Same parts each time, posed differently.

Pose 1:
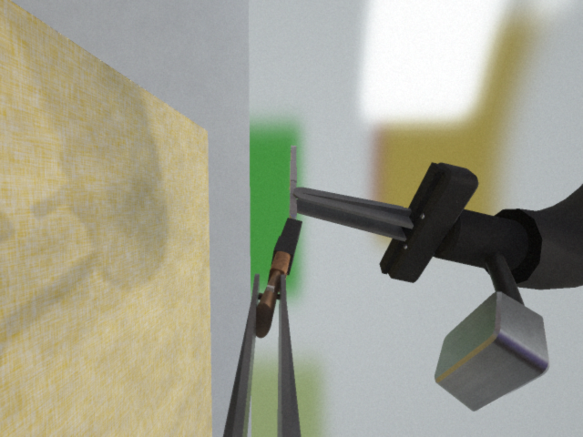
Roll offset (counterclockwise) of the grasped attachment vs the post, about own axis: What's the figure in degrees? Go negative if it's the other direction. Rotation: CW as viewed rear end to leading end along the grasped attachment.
-5

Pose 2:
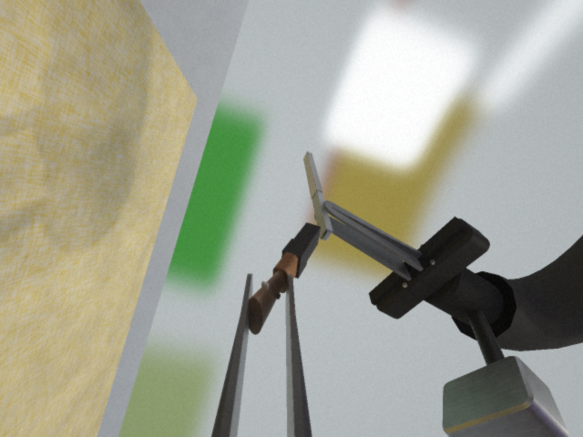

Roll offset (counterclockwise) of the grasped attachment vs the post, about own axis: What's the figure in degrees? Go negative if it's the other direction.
21

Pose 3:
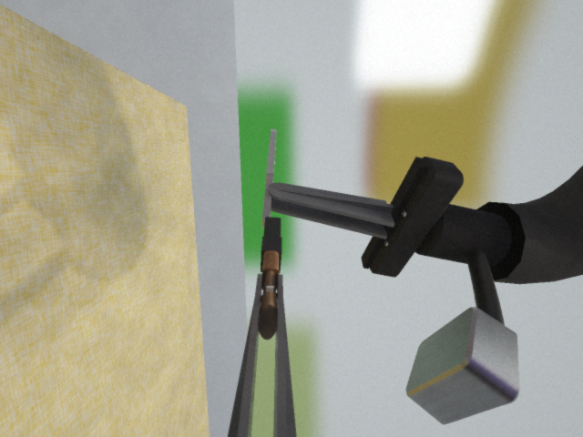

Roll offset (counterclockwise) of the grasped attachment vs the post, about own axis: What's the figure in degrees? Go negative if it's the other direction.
0

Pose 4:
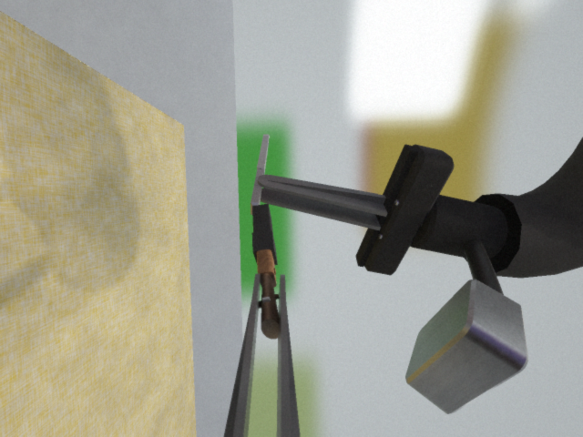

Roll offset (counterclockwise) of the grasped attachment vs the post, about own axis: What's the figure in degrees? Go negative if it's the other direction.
10

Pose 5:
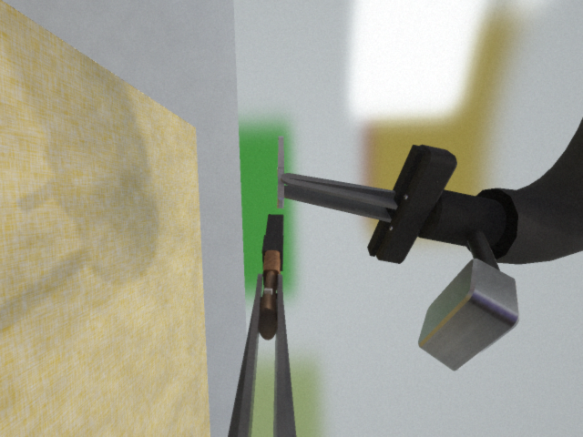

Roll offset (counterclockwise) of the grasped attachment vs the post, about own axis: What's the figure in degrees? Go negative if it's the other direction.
2

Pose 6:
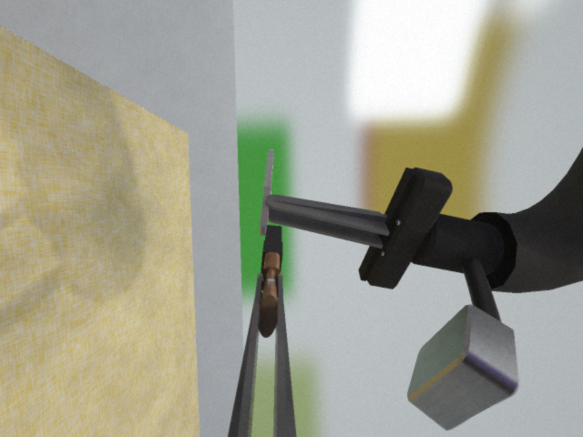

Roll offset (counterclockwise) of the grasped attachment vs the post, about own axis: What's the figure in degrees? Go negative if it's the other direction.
-2

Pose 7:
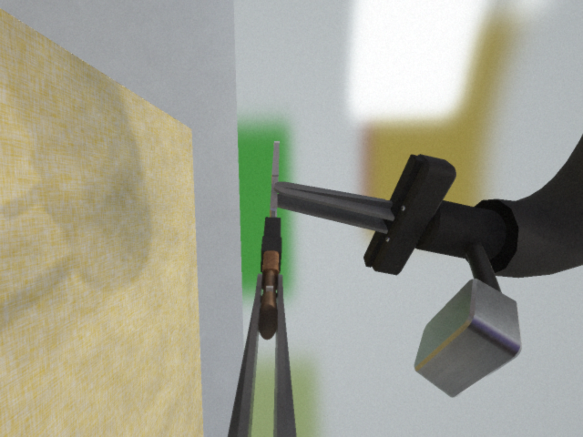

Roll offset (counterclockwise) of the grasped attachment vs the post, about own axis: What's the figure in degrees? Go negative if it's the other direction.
0

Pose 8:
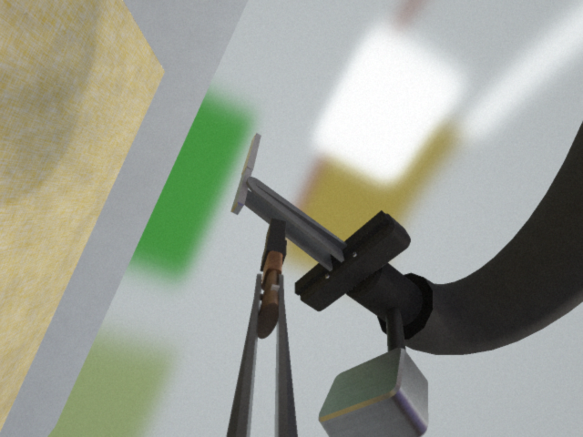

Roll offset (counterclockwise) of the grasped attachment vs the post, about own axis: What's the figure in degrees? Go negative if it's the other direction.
17
